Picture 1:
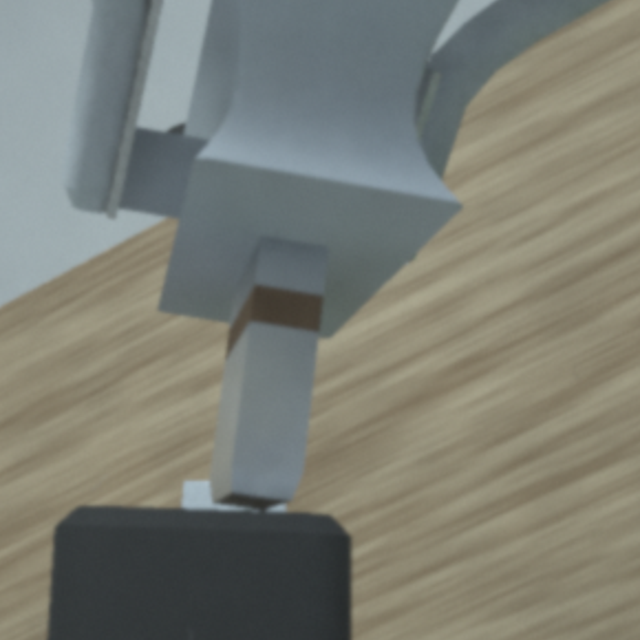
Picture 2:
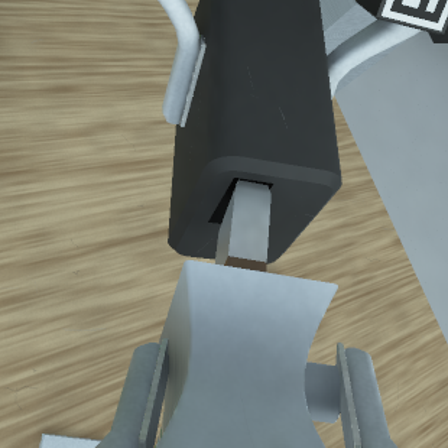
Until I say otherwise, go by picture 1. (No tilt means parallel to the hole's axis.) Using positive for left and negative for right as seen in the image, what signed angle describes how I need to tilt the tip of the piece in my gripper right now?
-6°
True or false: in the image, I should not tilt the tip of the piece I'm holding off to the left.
True
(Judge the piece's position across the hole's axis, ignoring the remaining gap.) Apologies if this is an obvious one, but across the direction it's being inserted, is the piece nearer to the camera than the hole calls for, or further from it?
nearer
